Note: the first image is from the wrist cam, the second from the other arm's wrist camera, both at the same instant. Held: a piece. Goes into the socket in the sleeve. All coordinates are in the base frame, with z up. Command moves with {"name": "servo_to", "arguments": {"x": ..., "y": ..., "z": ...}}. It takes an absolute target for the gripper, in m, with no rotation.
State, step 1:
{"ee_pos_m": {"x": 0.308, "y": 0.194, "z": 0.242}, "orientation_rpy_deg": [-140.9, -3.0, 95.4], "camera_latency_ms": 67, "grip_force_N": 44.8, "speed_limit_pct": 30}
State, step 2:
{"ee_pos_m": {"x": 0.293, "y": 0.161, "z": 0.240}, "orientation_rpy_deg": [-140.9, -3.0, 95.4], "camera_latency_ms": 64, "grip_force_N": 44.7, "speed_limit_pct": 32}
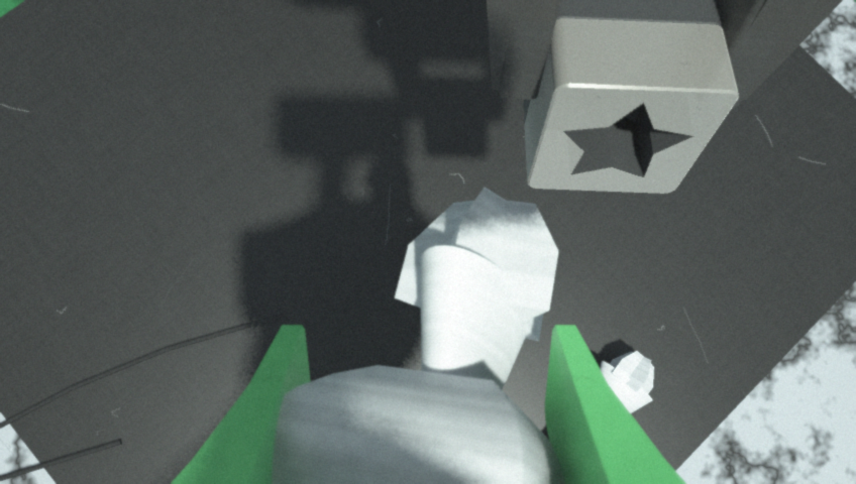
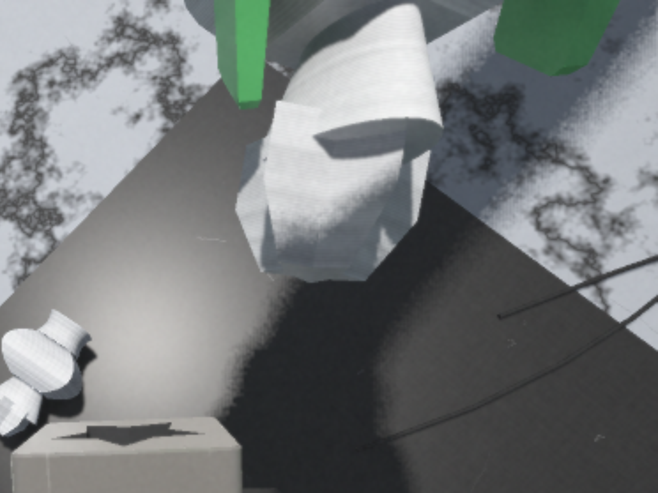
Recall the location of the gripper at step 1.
{"x": 0.308, "y": 0.194, "z": 0.242}
